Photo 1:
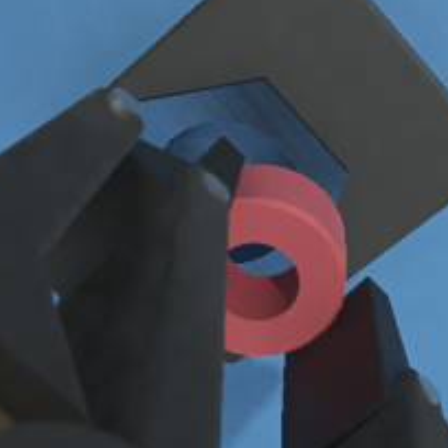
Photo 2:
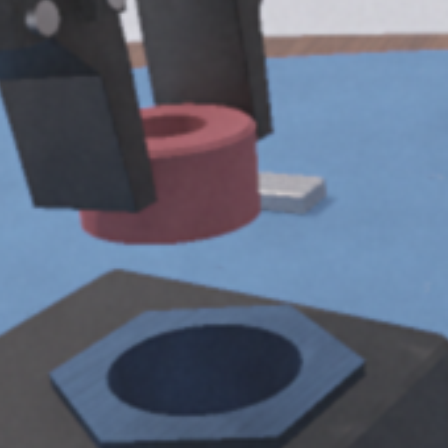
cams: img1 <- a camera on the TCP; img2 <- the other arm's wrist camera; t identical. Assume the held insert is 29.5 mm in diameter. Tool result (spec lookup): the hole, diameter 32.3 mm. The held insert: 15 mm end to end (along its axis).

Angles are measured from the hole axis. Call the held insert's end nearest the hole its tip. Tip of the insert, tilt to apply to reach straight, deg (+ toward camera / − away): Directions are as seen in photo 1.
-2°
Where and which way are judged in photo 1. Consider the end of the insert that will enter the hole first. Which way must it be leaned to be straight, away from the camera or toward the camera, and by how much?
Away from the camera, 2°
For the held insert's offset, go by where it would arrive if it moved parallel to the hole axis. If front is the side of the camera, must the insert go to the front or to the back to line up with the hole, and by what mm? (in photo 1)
To the back, 3.6 mm.
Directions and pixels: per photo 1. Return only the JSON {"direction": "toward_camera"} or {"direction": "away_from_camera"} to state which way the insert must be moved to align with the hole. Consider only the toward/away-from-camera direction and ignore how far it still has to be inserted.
{"direction": "away_from_camera"}
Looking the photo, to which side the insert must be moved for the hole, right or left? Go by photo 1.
Left
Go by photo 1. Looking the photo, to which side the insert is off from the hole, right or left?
Right
